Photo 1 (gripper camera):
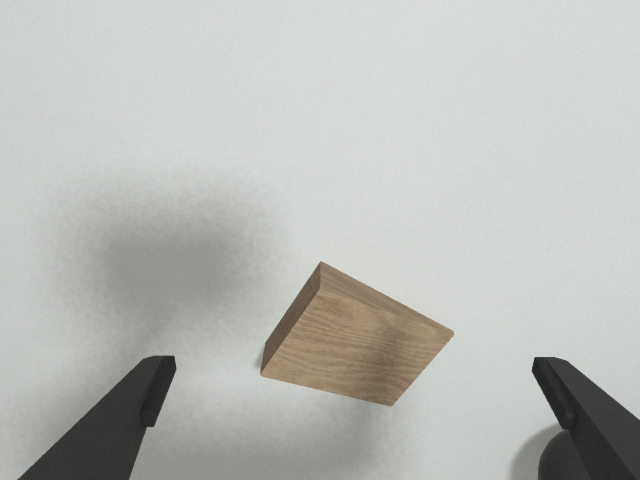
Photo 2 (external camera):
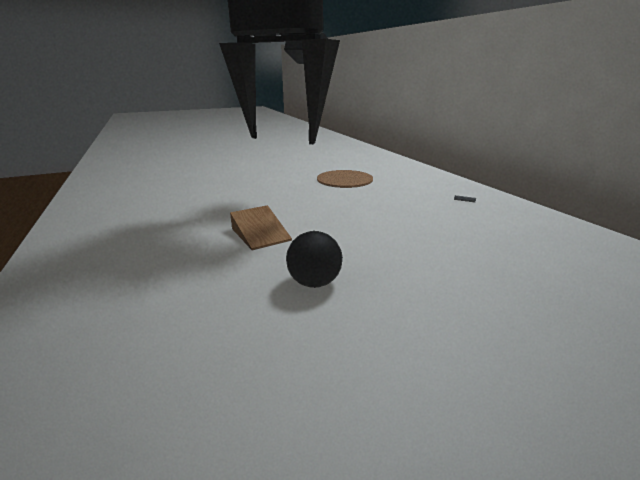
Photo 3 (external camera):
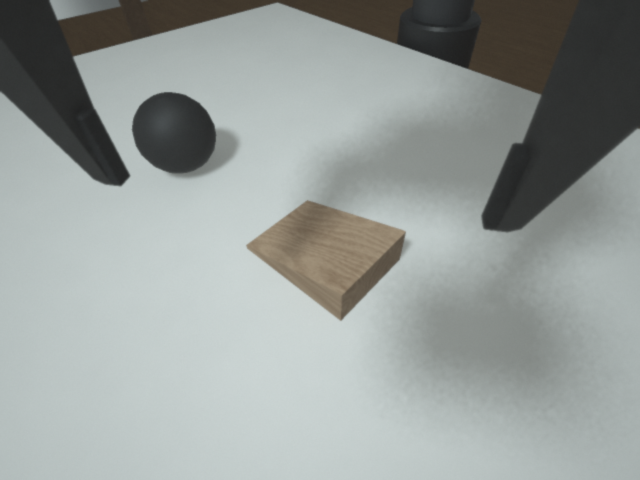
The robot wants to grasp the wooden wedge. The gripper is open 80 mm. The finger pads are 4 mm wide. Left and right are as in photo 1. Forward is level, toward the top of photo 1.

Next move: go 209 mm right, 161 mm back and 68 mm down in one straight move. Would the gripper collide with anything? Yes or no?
Yes
